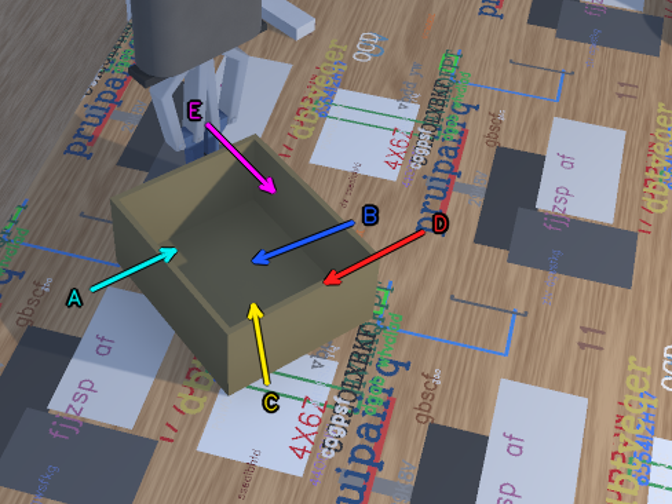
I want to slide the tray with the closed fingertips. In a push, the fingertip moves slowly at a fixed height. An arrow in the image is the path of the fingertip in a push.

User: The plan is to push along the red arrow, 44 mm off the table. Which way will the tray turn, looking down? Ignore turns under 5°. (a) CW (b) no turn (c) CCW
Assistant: a
